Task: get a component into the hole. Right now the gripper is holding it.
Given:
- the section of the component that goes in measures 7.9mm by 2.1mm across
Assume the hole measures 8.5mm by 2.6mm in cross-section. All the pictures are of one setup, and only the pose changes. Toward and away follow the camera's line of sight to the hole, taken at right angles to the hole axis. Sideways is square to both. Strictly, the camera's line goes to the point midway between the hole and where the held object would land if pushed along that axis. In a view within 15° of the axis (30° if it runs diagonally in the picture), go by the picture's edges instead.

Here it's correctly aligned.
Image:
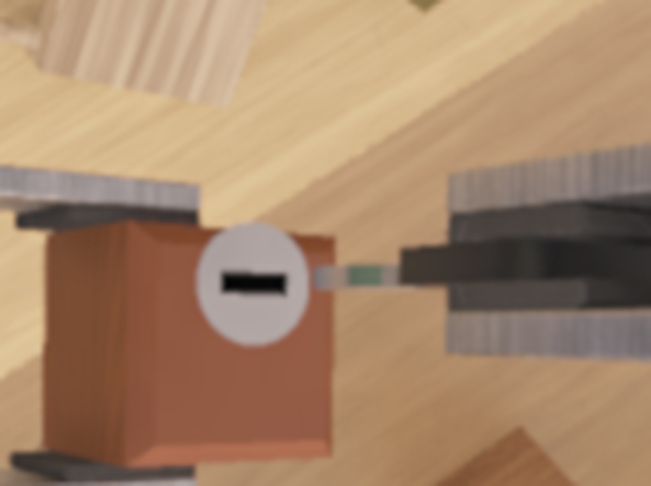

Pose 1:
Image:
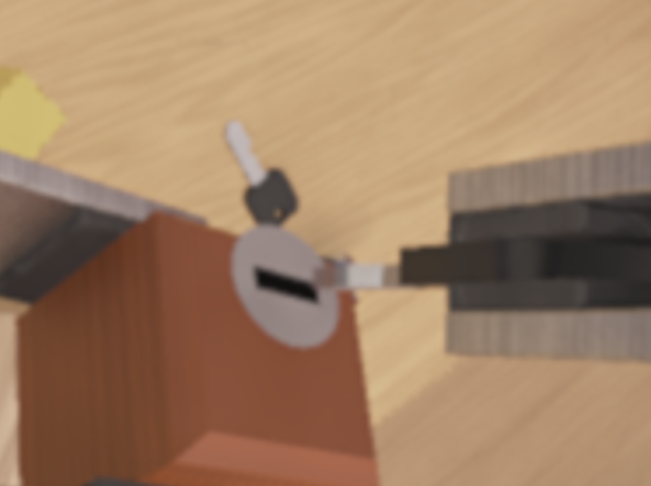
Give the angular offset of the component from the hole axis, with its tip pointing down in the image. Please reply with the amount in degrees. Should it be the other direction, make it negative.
-14
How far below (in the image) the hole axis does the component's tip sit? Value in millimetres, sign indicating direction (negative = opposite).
2.0
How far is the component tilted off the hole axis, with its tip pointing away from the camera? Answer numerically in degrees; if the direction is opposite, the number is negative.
23
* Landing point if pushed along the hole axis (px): [300, 299]
